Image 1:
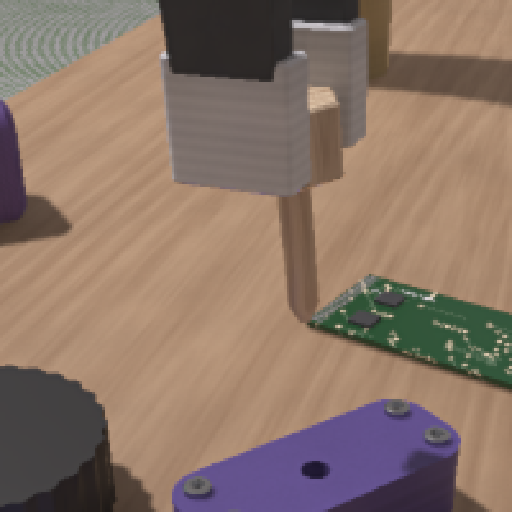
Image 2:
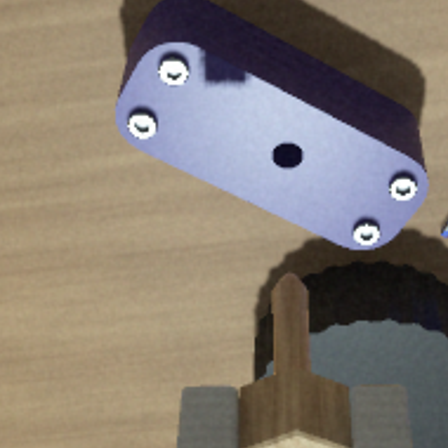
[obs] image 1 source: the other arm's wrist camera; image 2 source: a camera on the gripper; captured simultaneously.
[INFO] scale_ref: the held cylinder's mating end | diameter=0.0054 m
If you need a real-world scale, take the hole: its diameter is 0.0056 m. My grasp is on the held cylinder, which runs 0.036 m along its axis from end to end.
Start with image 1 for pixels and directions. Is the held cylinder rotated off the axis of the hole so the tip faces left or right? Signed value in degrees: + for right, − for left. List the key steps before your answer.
Tip at [304, 319]
20 mm back along its center line: [295, 205]
If it were straight, that would be at [306, 205]
The difference has a component of 11.3 px left
At about 6.4 px/mm, that's 11.3 / 6.4 = 1.8 mm
Its back end leans asin(1.8 / 20) = 5° that way, so its tip points right
So: 5

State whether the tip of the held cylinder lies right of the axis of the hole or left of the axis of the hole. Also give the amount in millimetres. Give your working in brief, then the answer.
Tip at [304, 319], hole at [315, 469]
Gap along the axis ≈ 30.5 mm
Pushed straight in, it lands at [302, 467]
Its miss has a component of 12.8 px left
Scale that way ≈ 5.44 px/mm
Offset = 12.8 / 5.44 = 2.4 mm
So: Left, 2.4 mm
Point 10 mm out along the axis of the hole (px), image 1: [316, 424]
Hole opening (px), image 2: [287, 155]
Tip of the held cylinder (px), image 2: [289, 277]
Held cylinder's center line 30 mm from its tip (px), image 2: [294, 432]
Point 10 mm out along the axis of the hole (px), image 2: [287, 188]
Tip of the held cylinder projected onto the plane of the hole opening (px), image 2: [289, 167]

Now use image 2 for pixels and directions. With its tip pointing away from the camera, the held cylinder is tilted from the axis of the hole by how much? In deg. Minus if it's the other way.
-5

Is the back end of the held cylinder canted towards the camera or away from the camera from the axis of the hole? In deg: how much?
Away, 5°
